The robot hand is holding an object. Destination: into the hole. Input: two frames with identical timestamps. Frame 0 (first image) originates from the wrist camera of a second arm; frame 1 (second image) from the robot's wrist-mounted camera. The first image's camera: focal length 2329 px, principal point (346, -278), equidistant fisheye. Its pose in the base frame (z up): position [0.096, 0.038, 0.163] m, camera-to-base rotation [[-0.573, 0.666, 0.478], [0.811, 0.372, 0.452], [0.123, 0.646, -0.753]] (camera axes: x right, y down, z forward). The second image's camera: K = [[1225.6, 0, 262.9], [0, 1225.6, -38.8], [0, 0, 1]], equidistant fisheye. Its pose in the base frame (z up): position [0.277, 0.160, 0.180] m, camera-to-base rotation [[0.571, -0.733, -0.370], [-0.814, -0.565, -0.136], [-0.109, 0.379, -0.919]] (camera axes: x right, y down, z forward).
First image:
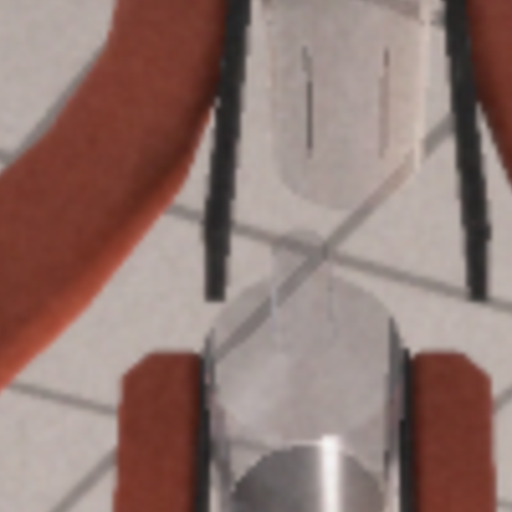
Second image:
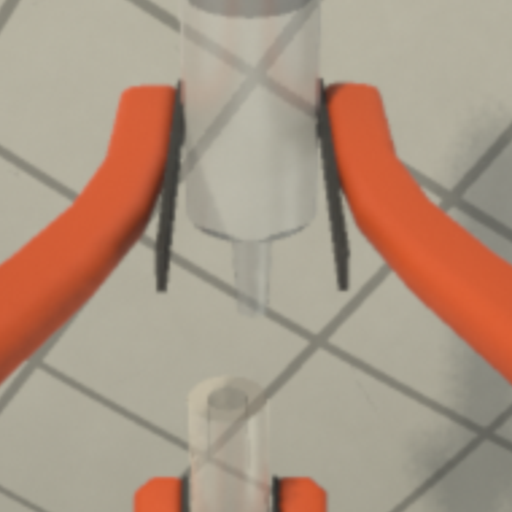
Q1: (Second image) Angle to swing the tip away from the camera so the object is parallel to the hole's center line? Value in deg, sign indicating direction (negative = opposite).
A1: -4.1
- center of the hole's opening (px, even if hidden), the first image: (346, 145)
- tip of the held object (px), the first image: (300, 249)
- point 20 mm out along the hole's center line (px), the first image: (346, 296)
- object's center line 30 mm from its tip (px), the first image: (306, 460)
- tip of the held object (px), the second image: (252, 308)
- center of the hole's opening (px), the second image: (227, 398)
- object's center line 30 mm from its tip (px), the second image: (250, 75)
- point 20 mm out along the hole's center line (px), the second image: (224, 257)
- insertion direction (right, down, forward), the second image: [0.00, 0.96, 0.27]
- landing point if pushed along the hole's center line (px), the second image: (253, 398)
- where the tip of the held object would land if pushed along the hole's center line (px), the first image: (297, 146)

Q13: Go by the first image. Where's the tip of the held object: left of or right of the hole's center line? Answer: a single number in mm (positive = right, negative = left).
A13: -3

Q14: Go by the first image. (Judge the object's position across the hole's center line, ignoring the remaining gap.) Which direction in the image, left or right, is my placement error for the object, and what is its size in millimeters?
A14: Left, 3 mm
